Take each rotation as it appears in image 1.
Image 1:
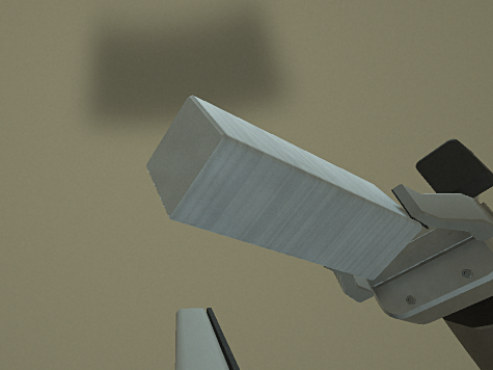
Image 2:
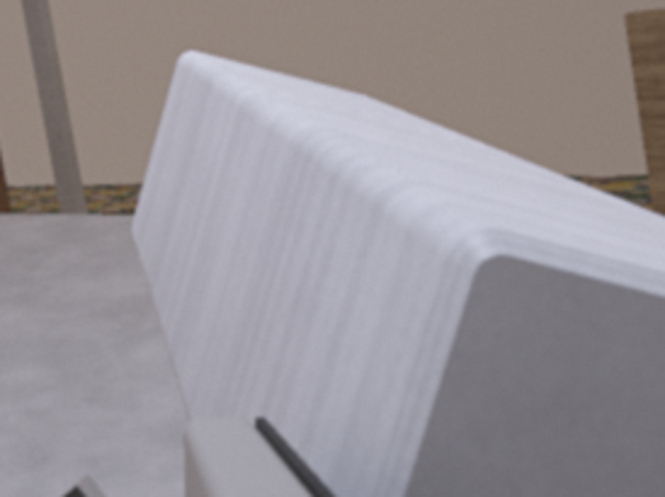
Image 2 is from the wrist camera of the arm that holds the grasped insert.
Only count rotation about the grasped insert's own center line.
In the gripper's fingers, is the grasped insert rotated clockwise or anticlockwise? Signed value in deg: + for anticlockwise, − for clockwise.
15
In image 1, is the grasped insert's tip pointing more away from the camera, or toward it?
toward
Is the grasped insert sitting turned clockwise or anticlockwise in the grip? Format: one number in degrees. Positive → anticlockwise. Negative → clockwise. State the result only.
15
